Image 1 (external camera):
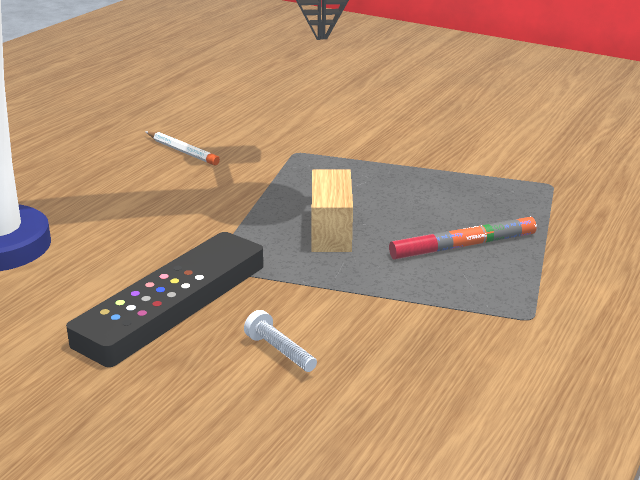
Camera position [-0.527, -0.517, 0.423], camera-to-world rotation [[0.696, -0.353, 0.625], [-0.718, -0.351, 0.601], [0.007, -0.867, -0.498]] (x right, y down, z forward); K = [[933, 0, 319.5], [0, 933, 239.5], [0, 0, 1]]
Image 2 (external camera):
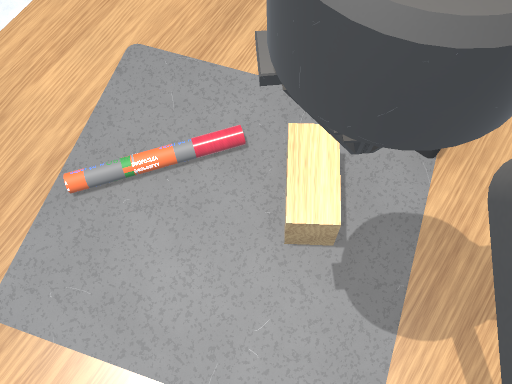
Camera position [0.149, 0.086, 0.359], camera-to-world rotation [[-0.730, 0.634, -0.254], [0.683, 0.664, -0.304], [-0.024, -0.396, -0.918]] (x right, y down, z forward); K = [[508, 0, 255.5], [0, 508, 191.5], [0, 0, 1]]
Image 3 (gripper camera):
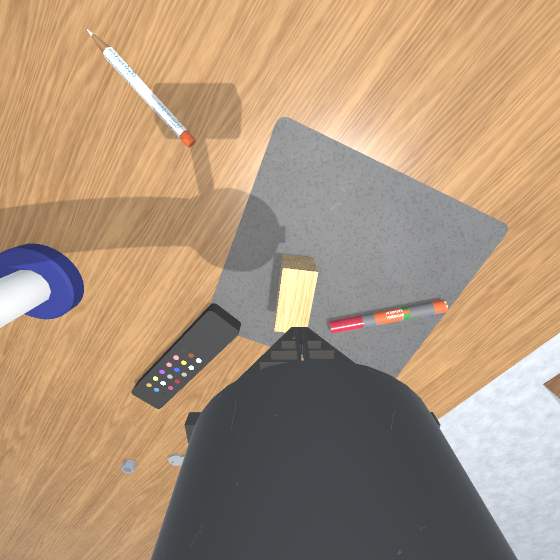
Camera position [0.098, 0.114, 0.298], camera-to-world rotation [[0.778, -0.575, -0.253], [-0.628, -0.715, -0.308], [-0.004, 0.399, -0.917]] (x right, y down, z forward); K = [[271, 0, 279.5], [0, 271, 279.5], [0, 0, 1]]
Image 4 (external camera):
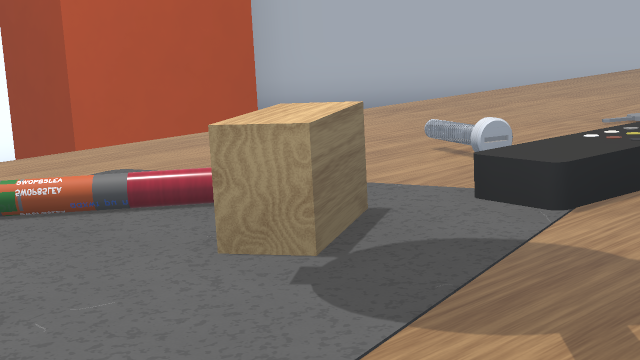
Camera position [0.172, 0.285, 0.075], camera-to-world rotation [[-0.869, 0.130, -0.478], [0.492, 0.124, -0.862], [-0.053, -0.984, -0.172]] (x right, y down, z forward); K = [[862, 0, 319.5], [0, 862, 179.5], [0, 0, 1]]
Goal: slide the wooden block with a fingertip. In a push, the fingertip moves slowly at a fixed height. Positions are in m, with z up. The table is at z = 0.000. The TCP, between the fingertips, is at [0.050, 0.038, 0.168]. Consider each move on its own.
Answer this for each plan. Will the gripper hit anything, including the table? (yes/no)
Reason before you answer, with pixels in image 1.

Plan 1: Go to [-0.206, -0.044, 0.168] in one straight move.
Path of the gripper's tip: [321, 38] to [140, 151]
Height above the table: 0.168 m to 0.168 m
Nothing is in the way.
Answer: no

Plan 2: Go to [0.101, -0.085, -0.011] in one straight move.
Path of the gripper's tip: [321, 38] to [453, 243]
Height above the table: 0.168 m to -0.011 m
After 0.210 m, a finger hits the table at [445, 229].
Answer: yes

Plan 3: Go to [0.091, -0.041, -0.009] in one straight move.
Path of the gripper's tip: [321, 38] to [409, 229]
Height above the table: 0.168 m to -0.009 m
After 0.189 m, a finger hits the table at [405, 219].
Answer: yes
